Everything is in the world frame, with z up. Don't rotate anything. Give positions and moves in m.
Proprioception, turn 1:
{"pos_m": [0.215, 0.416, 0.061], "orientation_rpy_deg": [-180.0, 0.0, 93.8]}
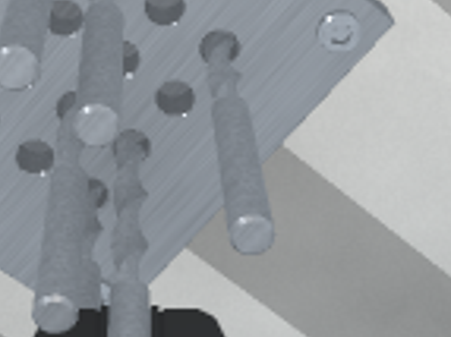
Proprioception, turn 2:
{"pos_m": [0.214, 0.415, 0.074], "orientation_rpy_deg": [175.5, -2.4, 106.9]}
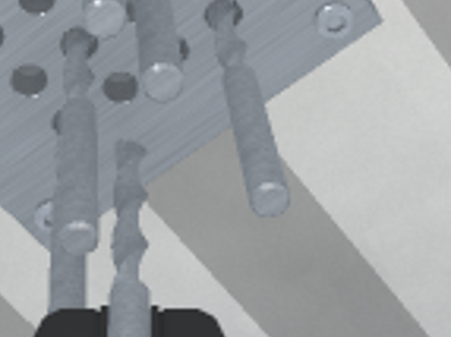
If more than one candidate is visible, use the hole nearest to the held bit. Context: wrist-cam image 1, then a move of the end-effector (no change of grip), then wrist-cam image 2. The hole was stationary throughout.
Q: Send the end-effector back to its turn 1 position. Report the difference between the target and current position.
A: [0.001, 0.001, -0.013]
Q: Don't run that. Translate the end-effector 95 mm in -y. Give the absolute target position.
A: [0.214, 0.320, 0.074]
